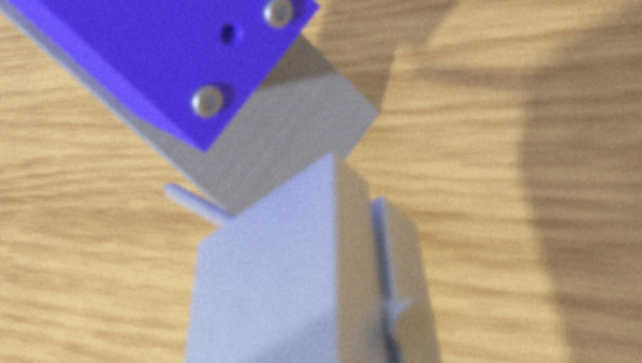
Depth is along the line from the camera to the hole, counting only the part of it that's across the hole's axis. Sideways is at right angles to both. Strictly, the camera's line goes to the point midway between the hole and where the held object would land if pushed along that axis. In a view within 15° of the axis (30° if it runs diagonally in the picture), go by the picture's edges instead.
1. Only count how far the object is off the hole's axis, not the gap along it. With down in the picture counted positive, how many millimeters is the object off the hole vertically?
23.3 mm
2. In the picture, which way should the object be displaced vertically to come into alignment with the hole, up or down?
Up
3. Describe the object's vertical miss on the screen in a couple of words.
Too far down
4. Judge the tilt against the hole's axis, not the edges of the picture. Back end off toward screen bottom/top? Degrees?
Toward screen top, 2°
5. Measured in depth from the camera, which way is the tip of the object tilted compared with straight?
Away from the camera
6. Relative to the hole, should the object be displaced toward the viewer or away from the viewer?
Away from the viewer
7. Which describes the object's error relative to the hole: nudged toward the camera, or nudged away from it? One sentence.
It's nudged toward the camera.
